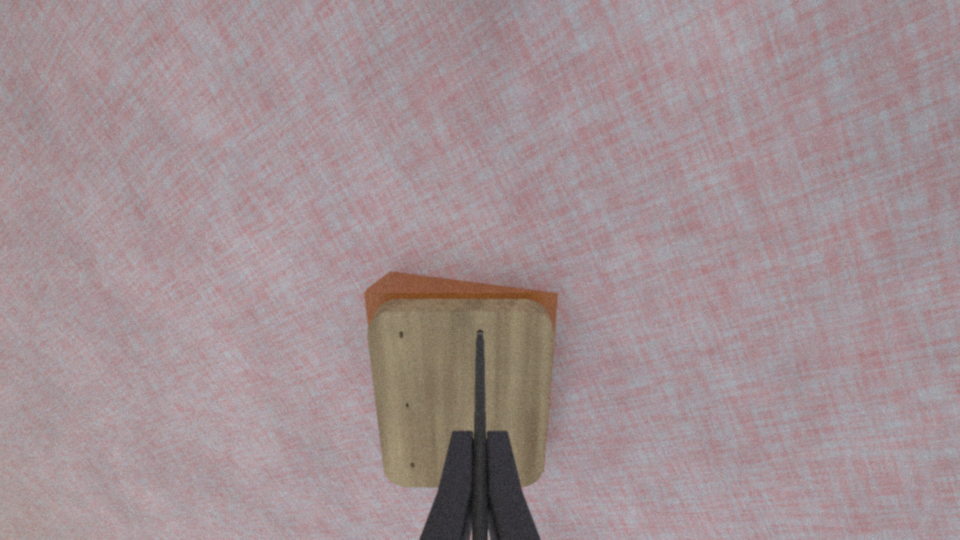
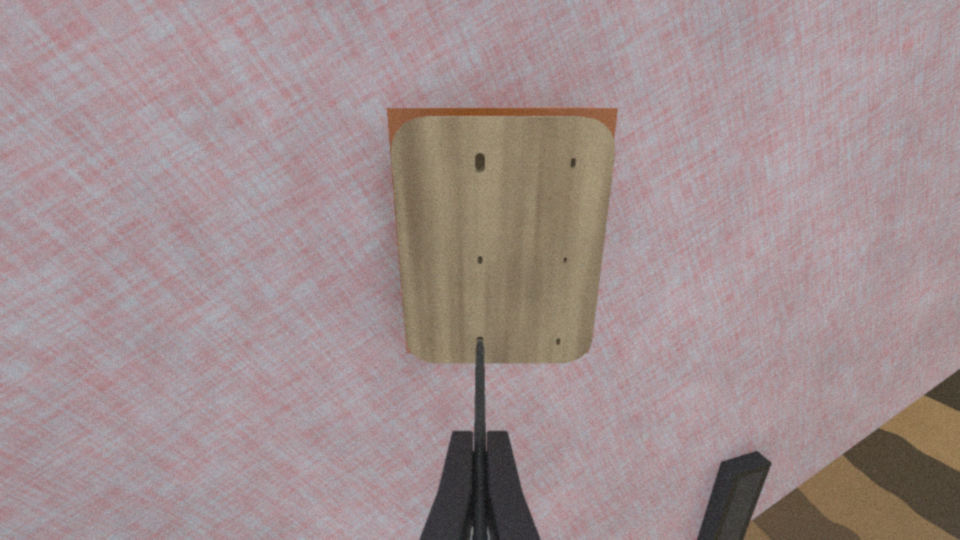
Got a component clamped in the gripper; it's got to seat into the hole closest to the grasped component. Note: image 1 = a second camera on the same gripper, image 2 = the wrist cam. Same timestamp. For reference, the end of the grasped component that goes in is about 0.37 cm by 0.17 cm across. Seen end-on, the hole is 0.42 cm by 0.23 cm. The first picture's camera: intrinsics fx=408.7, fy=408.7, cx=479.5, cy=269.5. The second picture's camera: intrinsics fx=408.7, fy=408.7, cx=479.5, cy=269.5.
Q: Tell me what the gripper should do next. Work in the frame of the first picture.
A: It's lined up and straight, so slide it straight in.

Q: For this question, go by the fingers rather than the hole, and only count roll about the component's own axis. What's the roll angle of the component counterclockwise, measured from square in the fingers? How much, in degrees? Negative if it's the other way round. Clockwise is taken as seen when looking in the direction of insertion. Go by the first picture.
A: 0
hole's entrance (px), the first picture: (479, 334)
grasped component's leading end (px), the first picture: (479, 336)
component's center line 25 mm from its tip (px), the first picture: (479, 380)
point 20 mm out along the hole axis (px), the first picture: (479, 368)
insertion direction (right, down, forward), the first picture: [0.00, -0.38, 0.92]
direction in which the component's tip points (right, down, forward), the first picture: [0.00, -0.38, 0.92]
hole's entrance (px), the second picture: (480, 341)
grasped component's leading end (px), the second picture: (480, 343)
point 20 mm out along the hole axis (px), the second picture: (480, 375)
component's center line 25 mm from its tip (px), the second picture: (480, 387)
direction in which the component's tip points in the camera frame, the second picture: [0.00, -0.38, 0.92]
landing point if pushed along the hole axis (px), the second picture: (480, 341)
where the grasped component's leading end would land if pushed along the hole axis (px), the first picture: (479, 334)

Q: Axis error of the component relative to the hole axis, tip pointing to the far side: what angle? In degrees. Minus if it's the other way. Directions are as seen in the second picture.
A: 0
